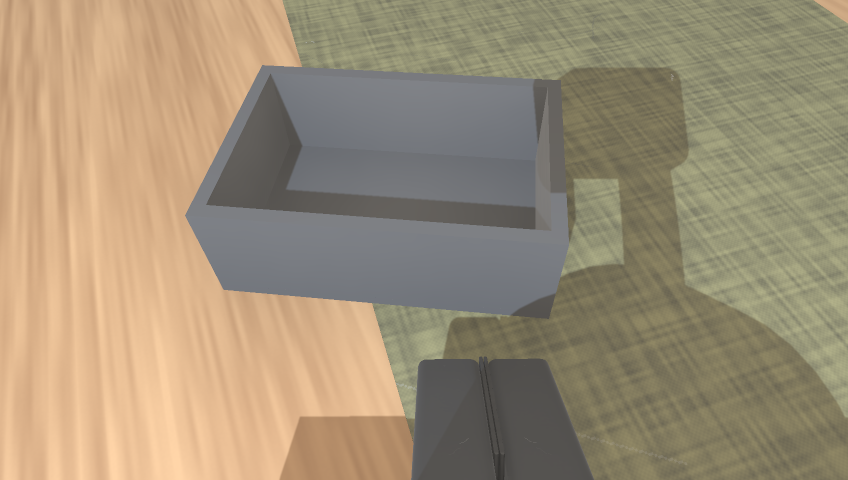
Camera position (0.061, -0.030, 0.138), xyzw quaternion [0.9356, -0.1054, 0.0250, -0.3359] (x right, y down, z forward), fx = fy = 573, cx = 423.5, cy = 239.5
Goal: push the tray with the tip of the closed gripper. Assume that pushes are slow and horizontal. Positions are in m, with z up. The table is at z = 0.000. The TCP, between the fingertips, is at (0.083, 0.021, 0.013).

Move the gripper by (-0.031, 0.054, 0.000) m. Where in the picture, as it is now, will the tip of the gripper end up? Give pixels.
(321, 246)

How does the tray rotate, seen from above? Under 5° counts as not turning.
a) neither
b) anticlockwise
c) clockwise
c

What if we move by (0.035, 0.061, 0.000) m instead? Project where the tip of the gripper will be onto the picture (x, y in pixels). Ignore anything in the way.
(537, 190)
